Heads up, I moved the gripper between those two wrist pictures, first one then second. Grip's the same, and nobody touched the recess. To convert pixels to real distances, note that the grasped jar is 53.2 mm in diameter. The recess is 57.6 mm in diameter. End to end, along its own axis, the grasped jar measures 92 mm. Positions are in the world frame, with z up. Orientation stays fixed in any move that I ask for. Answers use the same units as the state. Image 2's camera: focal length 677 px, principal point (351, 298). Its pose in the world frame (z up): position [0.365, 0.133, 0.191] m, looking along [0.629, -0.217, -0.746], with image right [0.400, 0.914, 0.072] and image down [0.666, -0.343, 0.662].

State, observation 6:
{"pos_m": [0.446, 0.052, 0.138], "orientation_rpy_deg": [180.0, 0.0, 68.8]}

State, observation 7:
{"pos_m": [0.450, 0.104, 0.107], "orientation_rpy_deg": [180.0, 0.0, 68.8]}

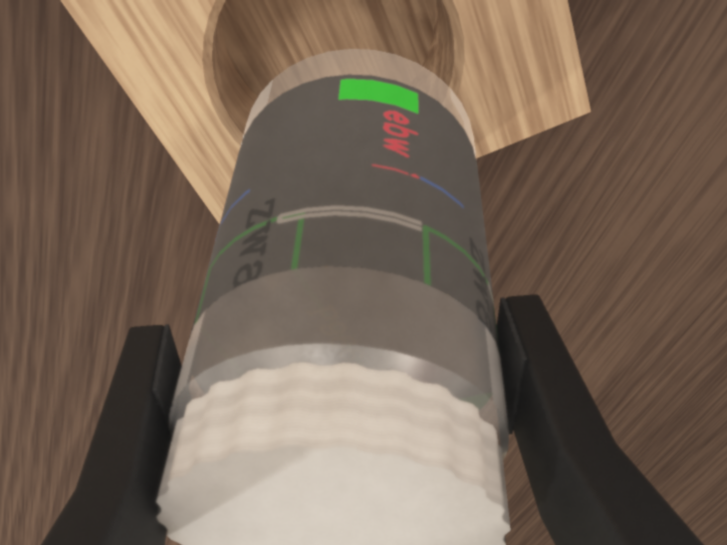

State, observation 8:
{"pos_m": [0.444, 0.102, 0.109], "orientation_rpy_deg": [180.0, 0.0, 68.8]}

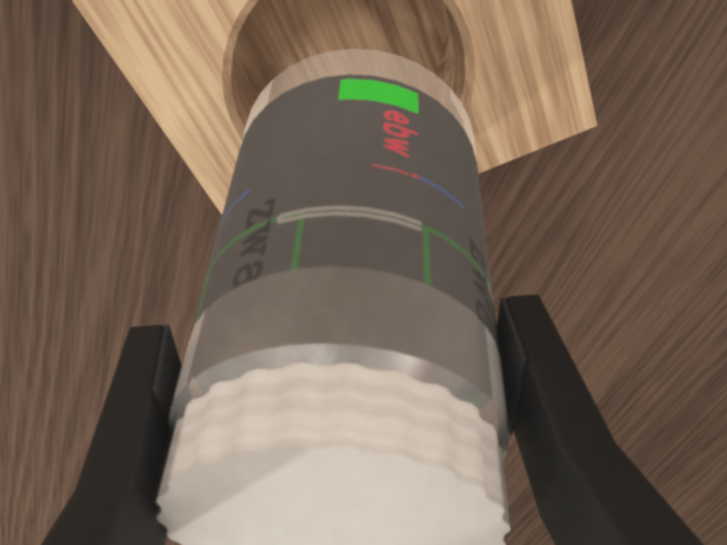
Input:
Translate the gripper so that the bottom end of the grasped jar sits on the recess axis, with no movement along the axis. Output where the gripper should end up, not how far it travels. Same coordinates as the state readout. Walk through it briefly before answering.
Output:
Now at [0.444, 0.102, 0.109]
Move by [-0.008, 0.003, 0.000]
x: 0.444 - 0.008 = 0.436
y: 0.102 + 0.003 = 0.105
z: 0.109 + 0.000 = 0.109
Final answer: [0.436, 0.105, 0.109]

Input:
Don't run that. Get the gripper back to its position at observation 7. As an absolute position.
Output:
[0.450, 0.104, 0.107]
